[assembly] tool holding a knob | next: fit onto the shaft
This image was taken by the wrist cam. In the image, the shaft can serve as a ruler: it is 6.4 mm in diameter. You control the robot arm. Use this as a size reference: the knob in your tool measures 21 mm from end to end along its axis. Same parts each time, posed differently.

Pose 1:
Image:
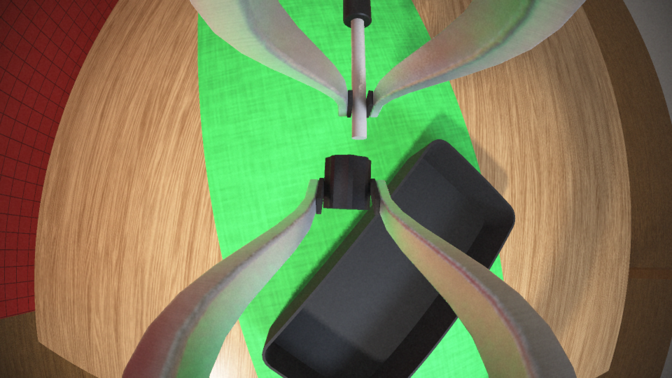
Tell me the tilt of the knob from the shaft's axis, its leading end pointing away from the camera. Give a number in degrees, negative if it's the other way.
2
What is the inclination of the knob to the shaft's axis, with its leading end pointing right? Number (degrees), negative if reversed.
2
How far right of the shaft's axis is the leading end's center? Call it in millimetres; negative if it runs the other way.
-4.6
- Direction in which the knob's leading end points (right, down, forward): [0.04, -1.00, 0.09]

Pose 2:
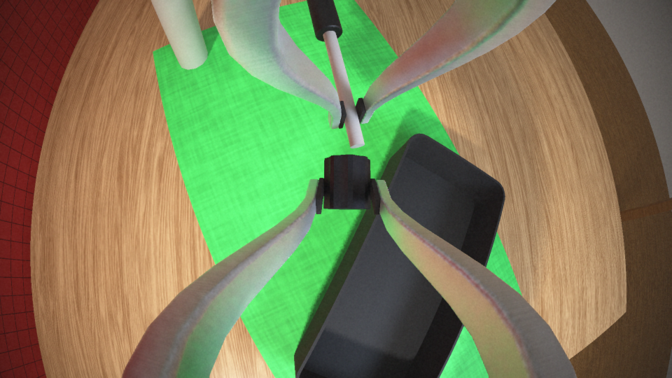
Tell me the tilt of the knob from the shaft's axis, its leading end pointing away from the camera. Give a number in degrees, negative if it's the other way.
2
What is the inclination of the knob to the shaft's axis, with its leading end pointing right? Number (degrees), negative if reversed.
13
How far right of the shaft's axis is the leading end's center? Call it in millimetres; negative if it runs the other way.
-5.4
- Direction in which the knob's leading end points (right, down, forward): [0.01, -1.00, 0.10]

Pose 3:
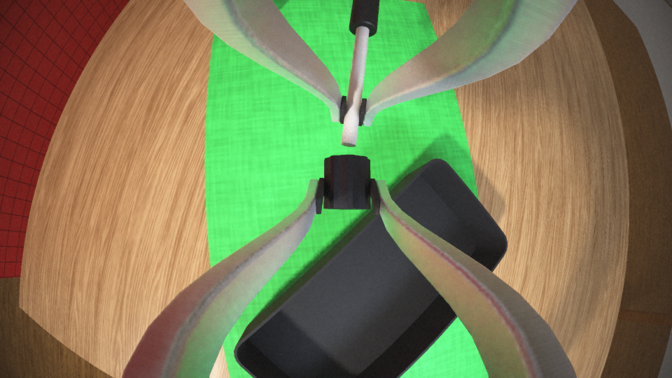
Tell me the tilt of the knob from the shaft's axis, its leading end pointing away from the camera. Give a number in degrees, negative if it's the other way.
1
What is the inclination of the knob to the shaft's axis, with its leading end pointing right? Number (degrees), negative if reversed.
-7
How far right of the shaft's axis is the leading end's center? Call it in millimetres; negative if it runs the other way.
0.3
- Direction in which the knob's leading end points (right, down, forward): [0.01, -1.00, 0.10]

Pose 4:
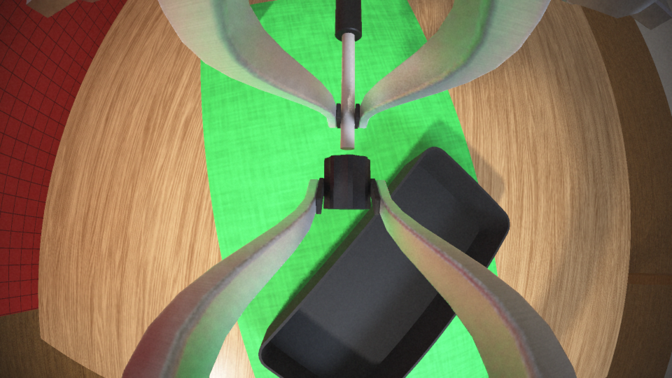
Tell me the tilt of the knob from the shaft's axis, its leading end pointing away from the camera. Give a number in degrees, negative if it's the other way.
2
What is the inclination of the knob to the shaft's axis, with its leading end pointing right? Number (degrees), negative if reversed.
-1
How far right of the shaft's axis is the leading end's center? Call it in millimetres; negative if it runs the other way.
0.1
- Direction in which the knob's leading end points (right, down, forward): [0.01, -1.00, 0.10]

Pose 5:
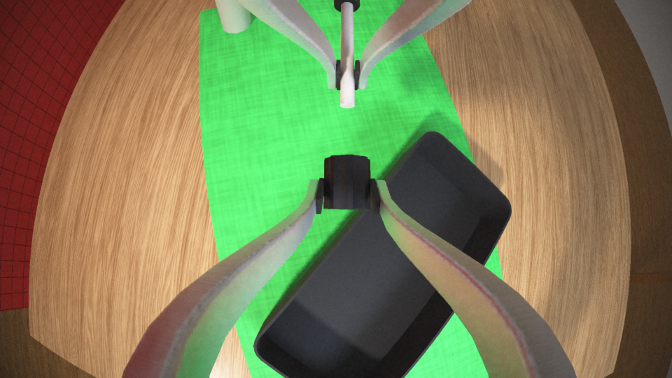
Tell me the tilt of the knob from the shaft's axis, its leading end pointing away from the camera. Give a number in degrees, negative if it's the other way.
0
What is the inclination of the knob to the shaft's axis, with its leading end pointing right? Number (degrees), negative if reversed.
0
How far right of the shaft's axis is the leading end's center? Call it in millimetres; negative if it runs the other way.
0.0
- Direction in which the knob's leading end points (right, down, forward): [0.01, -1.00, 0.10]

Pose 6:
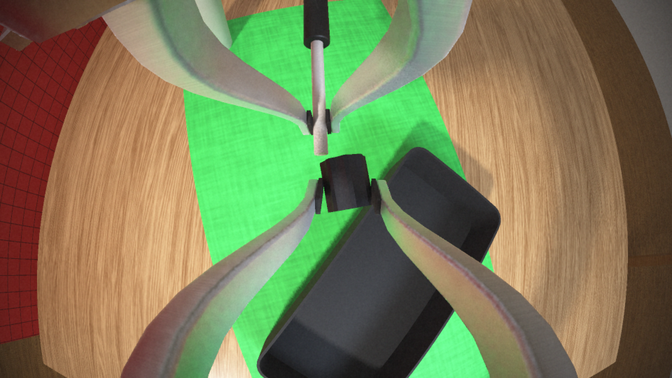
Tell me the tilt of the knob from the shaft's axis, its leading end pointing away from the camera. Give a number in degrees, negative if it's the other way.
0
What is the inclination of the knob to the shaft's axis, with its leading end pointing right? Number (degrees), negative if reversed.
-7
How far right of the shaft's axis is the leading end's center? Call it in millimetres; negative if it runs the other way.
9.0
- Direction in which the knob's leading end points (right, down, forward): [-0.17, -0.98, 0.08]

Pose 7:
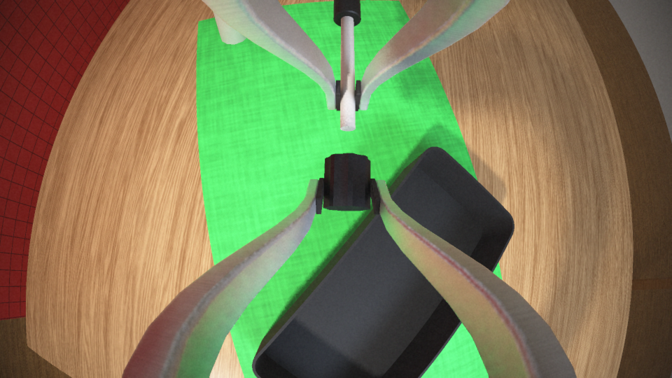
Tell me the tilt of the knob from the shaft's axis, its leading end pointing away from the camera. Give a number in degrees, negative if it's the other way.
3
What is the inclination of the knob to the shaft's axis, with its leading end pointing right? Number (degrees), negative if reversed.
1
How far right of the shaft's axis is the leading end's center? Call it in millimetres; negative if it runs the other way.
0.0
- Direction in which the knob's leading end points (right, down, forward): [0.03, -0.98, 0.18]

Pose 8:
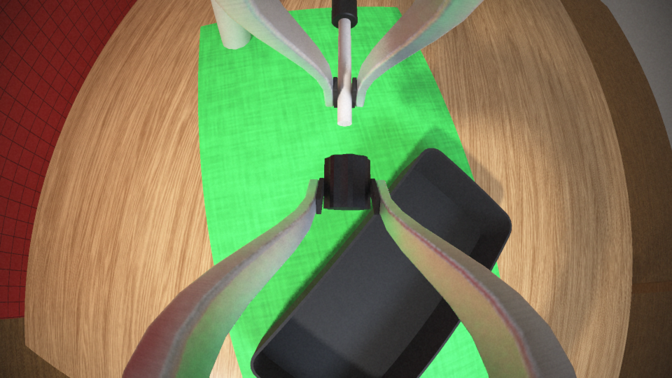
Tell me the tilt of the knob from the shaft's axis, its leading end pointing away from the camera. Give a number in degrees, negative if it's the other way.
-1
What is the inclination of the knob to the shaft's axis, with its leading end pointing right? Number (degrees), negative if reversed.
0
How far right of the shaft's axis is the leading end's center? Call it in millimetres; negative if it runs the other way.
1.2
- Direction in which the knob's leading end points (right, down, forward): [0.01, -0.99, 0.13]
